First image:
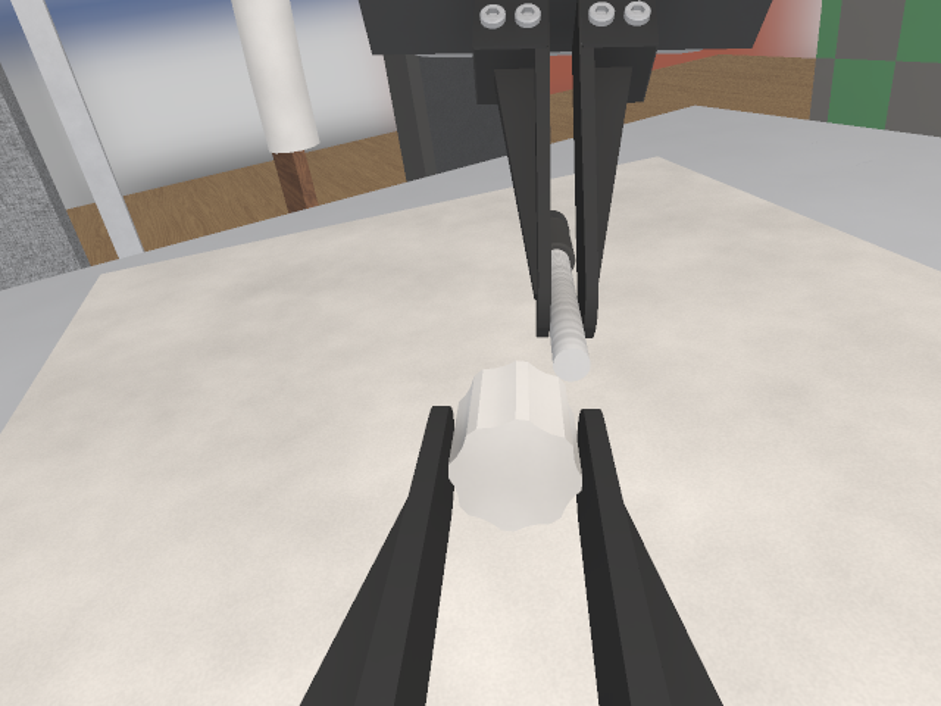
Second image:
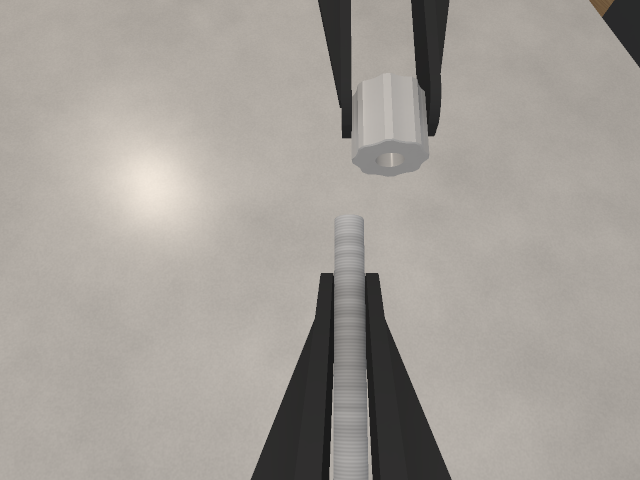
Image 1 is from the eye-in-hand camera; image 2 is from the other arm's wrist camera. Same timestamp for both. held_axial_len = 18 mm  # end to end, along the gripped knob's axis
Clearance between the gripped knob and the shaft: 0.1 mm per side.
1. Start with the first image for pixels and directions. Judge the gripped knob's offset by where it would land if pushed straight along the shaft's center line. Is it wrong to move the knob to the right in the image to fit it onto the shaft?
No
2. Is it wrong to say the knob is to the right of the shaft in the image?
Yes
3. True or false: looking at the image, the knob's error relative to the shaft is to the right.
False
